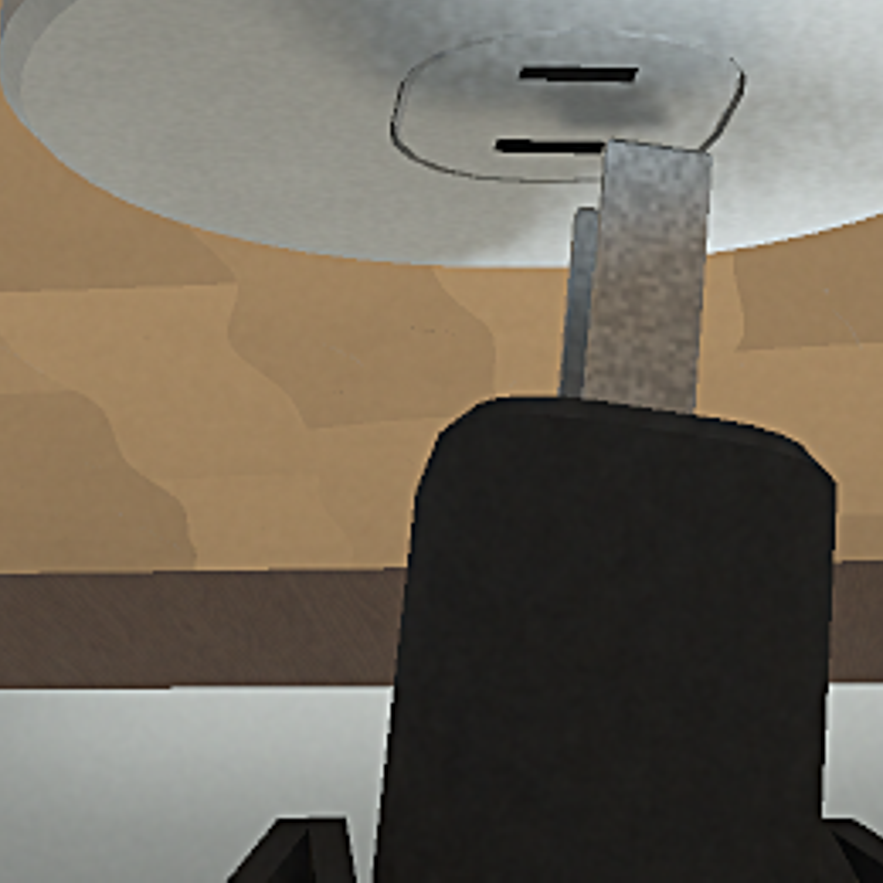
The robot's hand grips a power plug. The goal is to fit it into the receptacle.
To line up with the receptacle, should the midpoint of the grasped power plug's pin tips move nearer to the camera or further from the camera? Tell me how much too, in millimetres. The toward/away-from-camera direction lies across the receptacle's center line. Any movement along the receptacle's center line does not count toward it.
0 mm

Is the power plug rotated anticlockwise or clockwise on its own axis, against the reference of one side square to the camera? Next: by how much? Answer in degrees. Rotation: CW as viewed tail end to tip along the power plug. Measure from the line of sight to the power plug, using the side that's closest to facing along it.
clockwise, 8°

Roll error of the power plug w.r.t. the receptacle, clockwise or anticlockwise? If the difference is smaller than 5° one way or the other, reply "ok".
ok

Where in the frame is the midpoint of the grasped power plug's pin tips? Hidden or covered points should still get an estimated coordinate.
x=641, y=181

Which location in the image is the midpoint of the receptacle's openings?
x=563, y=111

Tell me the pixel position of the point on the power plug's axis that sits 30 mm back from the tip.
x=601, y=667

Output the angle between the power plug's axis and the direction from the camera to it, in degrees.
70°

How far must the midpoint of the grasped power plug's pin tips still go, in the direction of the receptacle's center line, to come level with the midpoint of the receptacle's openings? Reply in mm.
5 mm

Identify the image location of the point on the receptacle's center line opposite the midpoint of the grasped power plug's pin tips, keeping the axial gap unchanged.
x=566, y=186

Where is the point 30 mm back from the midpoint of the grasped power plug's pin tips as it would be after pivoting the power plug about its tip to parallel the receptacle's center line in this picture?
x=670, y=672

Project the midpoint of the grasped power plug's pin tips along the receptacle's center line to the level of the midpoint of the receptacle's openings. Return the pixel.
x=636, y=106
